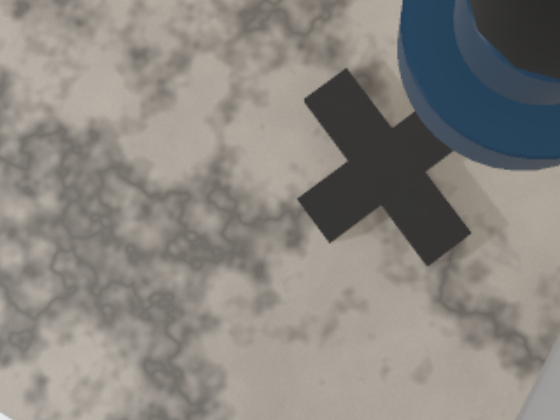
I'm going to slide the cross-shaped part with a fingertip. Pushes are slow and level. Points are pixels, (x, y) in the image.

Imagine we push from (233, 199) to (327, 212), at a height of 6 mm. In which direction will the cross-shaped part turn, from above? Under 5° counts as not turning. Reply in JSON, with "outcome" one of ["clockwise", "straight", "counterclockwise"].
{"outcome": "counterclockwise"}
